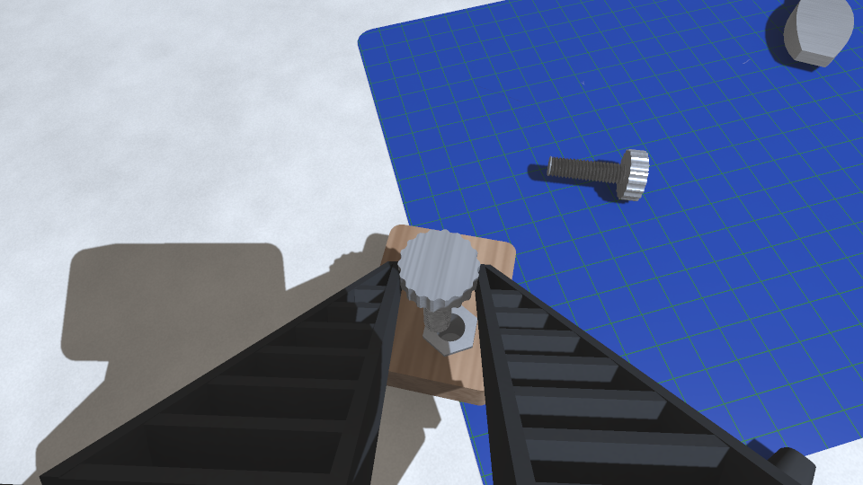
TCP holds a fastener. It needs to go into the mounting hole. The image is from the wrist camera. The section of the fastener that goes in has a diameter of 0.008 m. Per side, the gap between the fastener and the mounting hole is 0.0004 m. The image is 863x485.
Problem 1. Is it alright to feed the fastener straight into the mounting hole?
Not yet. Swing the fastener's back end 3 deg to the left and 3 deg nearer to the camera, pivoting on its tip. Shift the fastener 0.0037 m to the right and 0.0012 m nearer to the camera. Then guide it straight in.
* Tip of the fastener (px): (437, 320)
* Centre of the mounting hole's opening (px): (450, 327)
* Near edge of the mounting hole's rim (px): (451, 341)
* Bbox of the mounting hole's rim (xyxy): [435, 313, 465, 341]
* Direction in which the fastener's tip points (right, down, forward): [0.00, 0.52, 0.85]
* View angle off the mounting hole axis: 18 deg
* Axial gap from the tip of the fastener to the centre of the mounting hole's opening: 0.0032 m
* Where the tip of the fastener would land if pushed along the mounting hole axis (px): (437, 324)
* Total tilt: 4 deg
